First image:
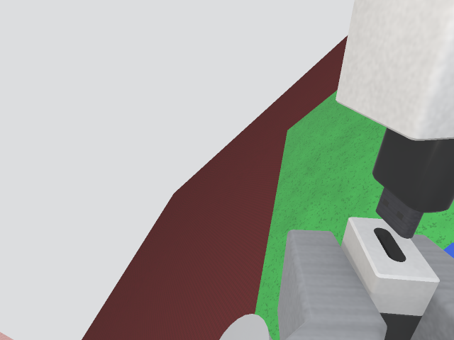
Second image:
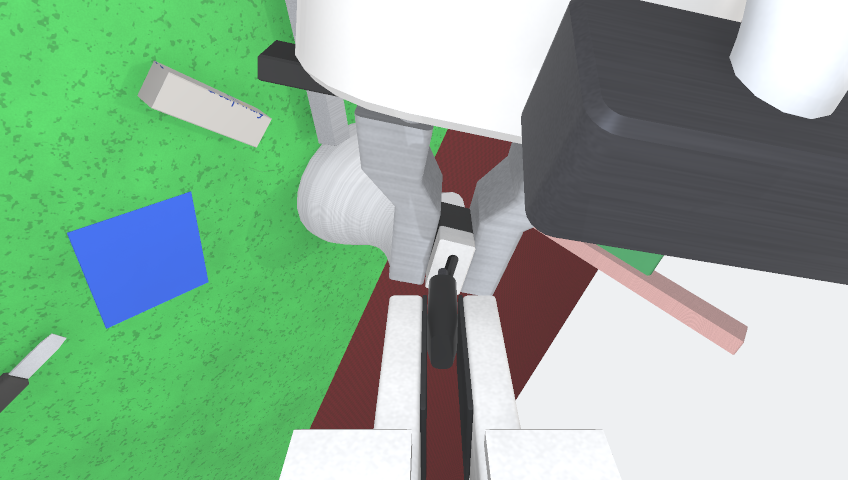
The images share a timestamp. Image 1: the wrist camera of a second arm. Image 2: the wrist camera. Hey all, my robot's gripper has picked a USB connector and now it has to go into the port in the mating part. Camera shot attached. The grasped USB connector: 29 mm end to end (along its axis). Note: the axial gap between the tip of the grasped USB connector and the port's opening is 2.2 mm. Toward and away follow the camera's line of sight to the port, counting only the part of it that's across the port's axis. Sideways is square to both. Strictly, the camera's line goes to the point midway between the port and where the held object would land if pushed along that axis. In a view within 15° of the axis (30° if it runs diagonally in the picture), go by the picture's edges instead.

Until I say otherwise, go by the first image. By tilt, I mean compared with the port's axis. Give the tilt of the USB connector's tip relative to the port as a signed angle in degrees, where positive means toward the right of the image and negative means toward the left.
-2°
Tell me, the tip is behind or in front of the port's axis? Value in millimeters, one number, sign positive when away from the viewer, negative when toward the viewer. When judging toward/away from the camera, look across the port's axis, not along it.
3.1
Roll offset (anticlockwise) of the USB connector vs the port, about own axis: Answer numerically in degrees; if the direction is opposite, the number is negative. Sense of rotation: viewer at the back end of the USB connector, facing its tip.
15
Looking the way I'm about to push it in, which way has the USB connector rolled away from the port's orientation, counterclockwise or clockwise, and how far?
Counterclockwise, 15°.
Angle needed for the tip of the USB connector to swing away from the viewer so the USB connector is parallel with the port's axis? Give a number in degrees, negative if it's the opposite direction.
-1
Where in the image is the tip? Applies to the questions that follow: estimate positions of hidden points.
(392, 223)
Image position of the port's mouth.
(388, 243)
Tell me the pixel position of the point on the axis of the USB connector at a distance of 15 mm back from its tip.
(424, 146)
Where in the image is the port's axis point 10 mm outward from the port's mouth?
(406, 194)
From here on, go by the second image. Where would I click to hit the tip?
(442, 281)
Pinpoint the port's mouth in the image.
(449, 268)
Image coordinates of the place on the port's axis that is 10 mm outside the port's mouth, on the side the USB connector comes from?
(450, 290)
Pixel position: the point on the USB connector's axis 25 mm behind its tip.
(442, 341)
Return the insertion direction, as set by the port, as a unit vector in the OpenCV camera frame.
[0.01, -0.49, 0.87]
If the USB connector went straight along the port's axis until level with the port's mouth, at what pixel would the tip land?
(442, 276)
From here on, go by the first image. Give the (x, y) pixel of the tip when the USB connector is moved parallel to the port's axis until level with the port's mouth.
(389, 233)
